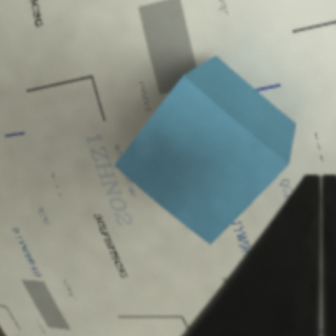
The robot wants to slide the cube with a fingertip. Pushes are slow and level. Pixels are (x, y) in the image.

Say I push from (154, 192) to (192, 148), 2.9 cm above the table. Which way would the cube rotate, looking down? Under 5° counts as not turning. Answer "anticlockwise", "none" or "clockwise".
clockwise
